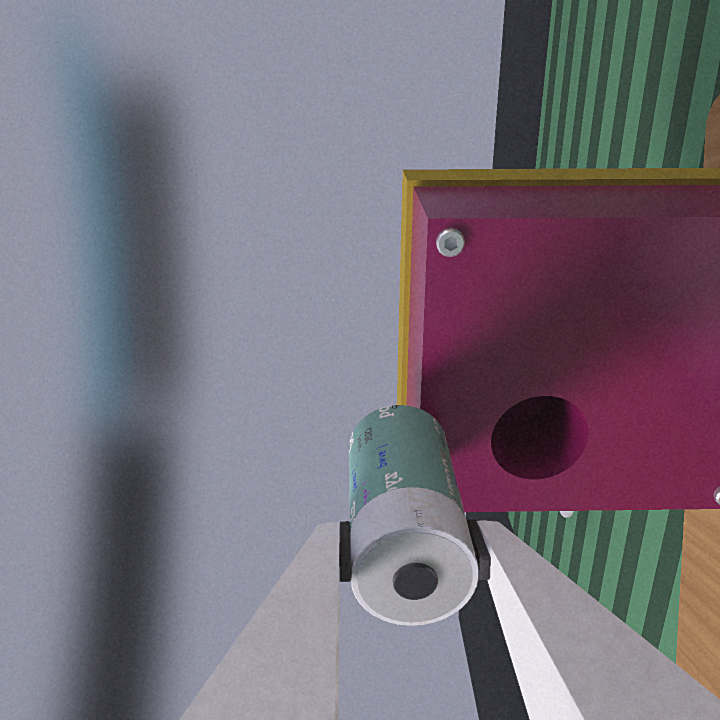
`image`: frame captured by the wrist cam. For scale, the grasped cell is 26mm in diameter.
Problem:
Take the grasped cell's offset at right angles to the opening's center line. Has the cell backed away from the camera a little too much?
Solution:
No
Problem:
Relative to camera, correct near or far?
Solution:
Far
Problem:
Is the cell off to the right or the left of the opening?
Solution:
It's off to the left.
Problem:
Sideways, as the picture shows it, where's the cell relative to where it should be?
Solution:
Too far left
